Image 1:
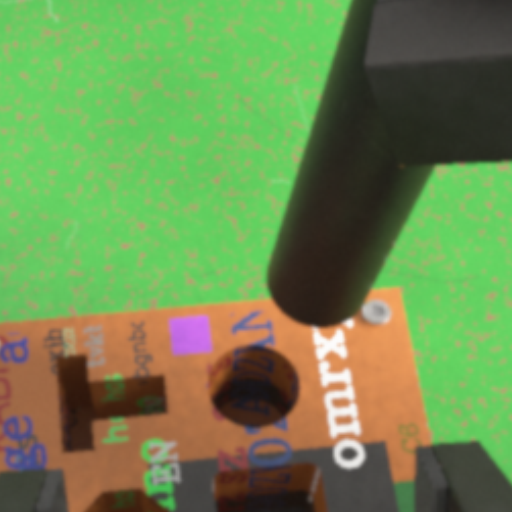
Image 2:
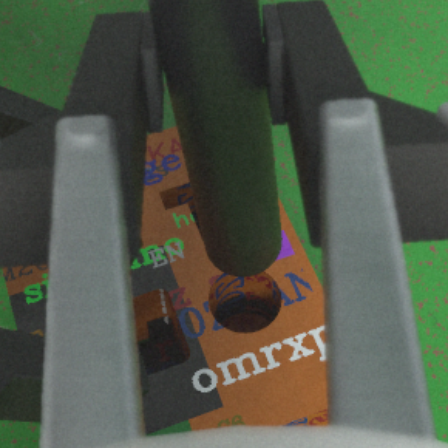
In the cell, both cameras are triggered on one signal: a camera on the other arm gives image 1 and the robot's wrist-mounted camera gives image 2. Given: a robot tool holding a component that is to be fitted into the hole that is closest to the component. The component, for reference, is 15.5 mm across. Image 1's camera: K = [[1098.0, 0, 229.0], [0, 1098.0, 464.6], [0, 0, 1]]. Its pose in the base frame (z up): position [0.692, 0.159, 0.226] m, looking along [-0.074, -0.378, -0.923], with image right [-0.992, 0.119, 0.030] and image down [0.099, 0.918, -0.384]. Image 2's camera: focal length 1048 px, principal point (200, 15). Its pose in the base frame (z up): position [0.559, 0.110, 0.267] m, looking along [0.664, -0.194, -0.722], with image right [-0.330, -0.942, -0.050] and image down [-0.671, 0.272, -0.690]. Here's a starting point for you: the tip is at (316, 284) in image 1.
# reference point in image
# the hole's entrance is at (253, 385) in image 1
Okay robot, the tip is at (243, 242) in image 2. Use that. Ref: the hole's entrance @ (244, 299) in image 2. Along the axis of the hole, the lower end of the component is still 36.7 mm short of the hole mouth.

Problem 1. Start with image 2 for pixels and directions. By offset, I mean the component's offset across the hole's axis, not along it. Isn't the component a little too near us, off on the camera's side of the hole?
Yes
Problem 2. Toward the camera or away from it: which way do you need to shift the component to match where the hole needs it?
Away
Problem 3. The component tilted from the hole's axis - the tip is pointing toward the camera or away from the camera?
Away
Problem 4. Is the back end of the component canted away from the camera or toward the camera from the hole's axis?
Toward
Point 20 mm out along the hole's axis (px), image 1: (260, 330)
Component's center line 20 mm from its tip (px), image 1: (345, 213)
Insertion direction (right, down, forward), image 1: [-0.03, 0.38, 0.92]
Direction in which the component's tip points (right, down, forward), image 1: [-0.12, 0.31, 0.94]
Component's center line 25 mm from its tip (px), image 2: (233, 181)
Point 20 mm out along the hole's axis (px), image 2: (243, 253)
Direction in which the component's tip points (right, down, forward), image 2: [0.10, 0.61, 0.79]
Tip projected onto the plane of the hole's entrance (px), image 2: (247, 329)
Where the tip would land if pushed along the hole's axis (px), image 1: (295, 393)
